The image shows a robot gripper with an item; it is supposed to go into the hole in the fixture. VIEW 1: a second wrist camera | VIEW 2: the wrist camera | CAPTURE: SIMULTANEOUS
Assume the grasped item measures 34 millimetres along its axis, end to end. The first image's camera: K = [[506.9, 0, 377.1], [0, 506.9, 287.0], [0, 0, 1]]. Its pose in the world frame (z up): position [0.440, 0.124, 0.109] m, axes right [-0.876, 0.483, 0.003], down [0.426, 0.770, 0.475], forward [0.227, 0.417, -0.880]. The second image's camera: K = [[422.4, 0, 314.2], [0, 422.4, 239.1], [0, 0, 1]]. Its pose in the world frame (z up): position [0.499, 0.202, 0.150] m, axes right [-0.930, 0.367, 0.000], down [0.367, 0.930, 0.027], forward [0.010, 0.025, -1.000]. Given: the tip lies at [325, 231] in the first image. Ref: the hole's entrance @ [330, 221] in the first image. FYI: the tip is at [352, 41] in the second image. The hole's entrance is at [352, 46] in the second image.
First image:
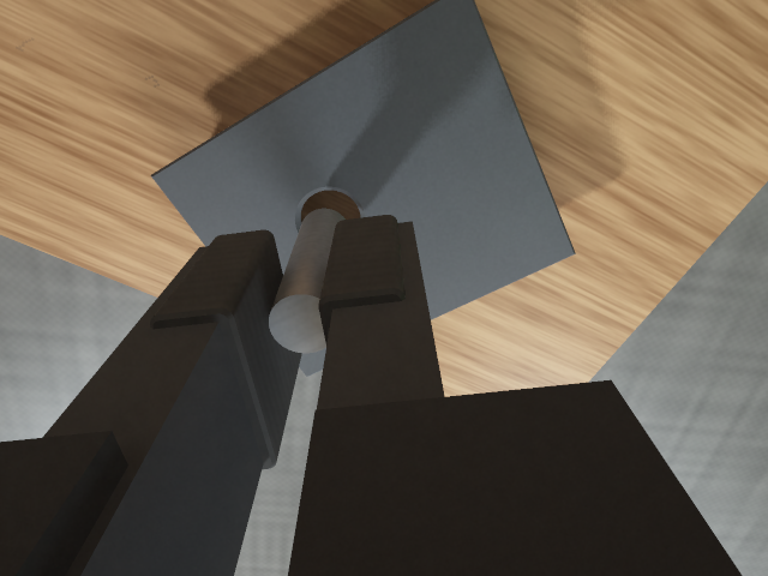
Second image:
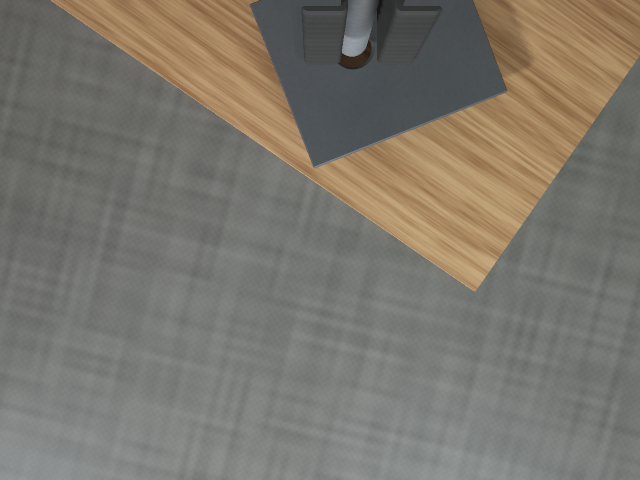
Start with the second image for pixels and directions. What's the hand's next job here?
It's lined up and straight, so push it straight in.
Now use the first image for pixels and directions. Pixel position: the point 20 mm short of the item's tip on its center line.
[314, 278]
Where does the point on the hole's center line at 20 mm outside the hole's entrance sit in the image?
[321, 263]
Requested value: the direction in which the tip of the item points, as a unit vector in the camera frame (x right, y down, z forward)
[0.00, -0.47, 0.88]
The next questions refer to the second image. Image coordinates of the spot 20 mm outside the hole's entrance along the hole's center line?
[359, 15]
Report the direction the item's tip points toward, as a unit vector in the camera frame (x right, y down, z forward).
[0.00, -0.03, 1.00]
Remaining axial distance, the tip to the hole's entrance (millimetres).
5 mm
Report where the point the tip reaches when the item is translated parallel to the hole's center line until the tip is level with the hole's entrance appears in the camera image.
[350, 47]
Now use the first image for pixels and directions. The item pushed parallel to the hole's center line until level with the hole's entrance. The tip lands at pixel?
[327, 222]
